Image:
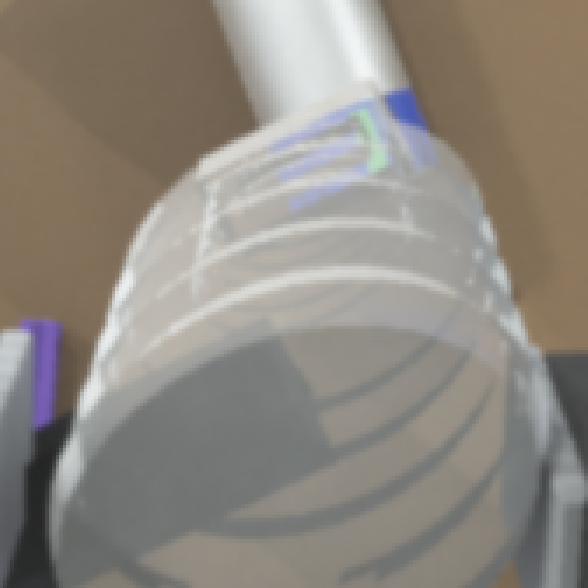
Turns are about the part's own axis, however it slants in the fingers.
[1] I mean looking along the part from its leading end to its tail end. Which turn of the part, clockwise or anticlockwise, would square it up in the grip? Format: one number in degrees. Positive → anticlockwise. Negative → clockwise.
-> +29

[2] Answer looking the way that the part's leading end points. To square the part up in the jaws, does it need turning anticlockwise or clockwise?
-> Clockwise

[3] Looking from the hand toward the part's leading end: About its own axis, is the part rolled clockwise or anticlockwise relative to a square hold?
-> Anticlockwise

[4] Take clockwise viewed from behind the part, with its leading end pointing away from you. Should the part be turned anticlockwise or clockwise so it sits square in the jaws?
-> Clockwise

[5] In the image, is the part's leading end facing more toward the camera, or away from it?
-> Away
